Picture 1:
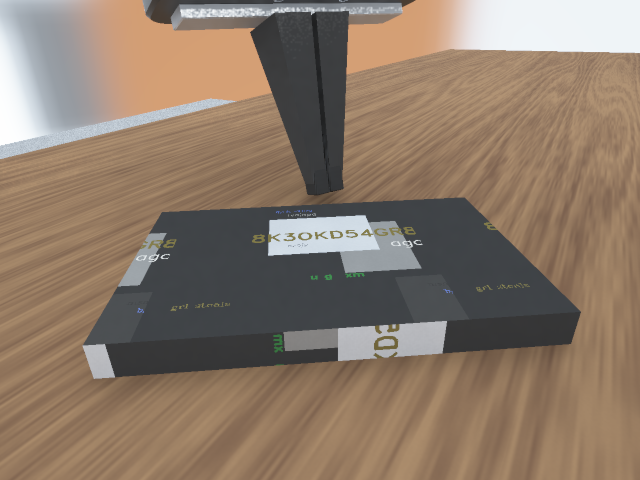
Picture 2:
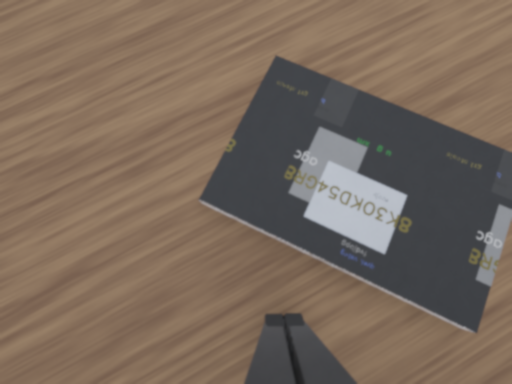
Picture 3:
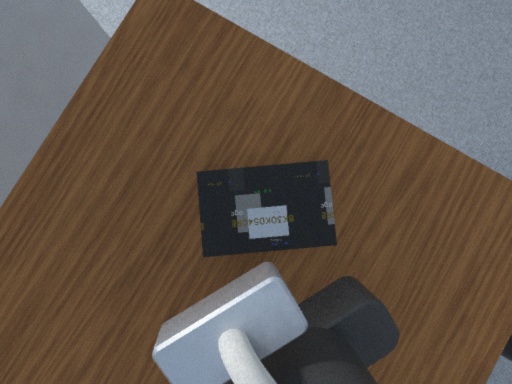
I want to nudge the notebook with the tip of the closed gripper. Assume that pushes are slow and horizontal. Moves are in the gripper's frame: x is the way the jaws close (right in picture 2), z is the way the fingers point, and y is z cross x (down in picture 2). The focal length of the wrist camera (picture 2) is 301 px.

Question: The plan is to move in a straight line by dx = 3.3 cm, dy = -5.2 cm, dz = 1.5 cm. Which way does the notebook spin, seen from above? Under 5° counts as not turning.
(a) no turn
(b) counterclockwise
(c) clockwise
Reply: a

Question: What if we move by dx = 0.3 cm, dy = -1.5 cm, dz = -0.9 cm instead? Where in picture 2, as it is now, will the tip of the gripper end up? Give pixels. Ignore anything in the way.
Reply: [291, 301]
